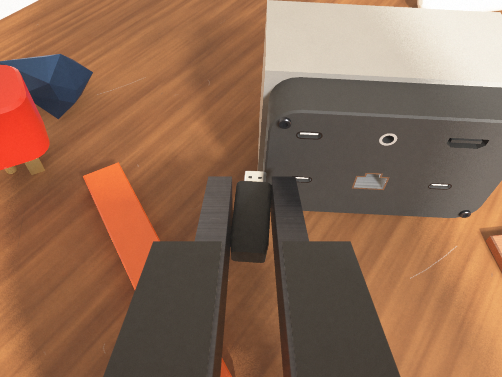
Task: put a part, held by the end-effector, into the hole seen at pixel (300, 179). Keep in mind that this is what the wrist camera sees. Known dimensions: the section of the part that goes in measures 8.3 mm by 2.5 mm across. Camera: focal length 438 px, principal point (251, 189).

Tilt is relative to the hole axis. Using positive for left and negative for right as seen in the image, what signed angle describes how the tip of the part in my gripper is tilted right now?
-2°
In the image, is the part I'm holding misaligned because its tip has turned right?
Yes
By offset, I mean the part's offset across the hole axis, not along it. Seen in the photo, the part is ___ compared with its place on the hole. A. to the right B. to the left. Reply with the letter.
B
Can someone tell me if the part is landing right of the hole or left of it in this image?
It's landing left of it.
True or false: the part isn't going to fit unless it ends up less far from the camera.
False
